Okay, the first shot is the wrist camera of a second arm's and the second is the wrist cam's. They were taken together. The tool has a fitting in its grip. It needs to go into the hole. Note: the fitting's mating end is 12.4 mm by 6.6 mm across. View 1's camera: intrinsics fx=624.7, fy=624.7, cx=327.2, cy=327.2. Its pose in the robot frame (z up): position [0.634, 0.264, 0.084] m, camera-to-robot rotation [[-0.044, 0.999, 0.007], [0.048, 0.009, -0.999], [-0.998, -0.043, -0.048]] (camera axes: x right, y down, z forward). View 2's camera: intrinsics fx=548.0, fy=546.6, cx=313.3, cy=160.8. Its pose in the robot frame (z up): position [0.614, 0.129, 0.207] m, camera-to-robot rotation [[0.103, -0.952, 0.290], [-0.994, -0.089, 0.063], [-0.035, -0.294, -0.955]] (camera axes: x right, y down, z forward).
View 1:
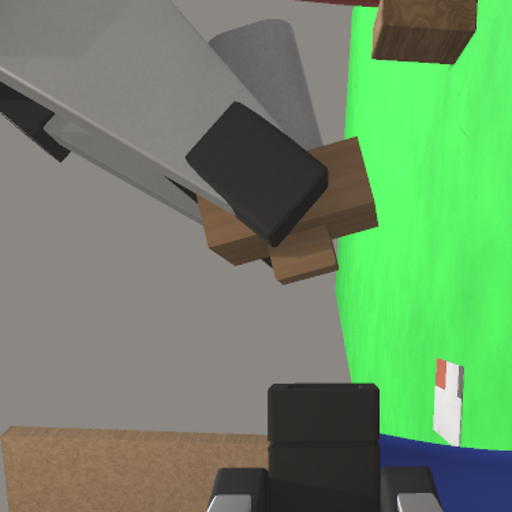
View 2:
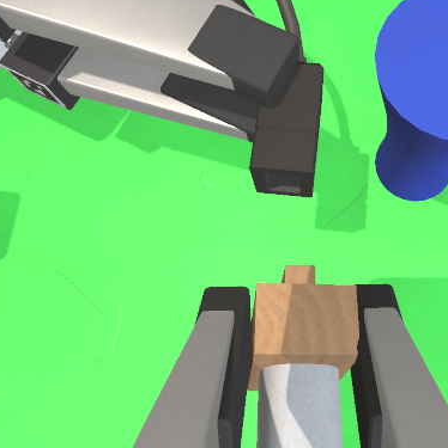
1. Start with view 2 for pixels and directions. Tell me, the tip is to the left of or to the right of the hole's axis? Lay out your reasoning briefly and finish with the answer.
Tip at (297, 275), hole at (282, 183)
Gap along the axis ≈ 22.0 mm
Pushed straight in, it lands at (306, 182)
Its miss has a component of 23.7 px right
Scale that way ≈ 4.17 px/mm
Offset = 23.7 / 4.17 = 5.7 mm
Final answer: right
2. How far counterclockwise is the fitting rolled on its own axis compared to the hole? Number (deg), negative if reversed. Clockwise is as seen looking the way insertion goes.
-7
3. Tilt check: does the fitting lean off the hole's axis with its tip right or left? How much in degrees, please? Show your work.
Tip at (297, 275)
30 mm back along its center line: (298, 421)
If it were straight, that would be at (281, 421)
The difference has a component of 15.2 px right
At about 5.02 px/mm, that's 15.2 / 5.02 = 3.0 mm
Its rear end leans asin(3.0 / 30) = 6° that way, so its tip points left
Final answer: 6° left
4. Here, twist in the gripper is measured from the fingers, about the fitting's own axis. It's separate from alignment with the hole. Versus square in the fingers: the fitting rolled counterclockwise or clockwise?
clockwise
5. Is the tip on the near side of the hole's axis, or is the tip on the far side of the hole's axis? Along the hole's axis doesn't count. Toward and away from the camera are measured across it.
near side
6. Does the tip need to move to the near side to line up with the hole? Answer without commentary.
no
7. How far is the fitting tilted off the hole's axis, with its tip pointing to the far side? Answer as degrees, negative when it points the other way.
14
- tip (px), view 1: (308, 275)
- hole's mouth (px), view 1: (323, 386)
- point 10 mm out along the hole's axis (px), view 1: (323, 334)
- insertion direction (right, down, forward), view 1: [0.01, 1.00, 0.00]
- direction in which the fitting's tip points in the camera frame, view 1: [0.24, 0.96, -0.11]
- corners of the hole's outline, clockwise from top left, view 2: (263, 172), (299, 175), (300, 193), (267, 190)
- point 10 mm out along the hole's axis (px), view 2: (277, 223)
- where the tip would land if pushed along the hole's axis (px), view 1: (309, 383)
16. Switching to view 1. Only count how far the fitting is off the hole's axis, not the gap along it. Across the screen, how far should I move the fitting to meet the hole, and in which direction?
2.8 mm to the right
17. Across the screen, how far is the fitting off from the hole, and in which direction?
2.8 mm to the left
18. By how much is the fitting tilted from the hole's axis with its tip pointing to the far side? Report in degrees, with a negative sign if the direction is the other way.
-7
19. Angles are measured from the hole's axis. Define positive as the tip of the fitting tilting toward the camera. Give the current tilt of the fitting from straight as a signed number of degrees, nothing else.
7
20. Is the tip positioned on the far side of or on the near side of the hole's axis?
far side
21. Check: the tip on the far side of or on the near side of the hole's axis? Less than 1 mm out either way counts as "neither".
far side
